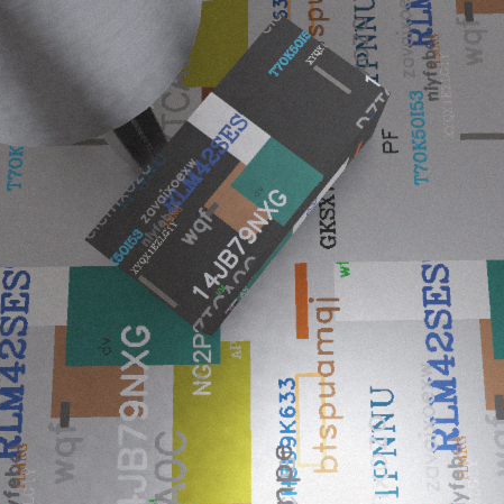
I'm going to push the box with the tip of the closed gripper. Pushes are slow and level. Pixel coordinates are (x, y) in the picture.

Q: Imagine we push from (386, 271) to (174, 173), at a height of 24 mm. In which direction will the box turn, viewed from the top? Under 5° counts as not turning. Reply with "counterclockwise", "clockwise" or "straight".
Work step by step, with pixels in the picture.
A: In the picture, it goes mostly left.
The center of mass is at (244, 180).
The push's line passes below the center of mass.
Pushing left, below the center of mass, turns it clockwise.
Answer: clockwise
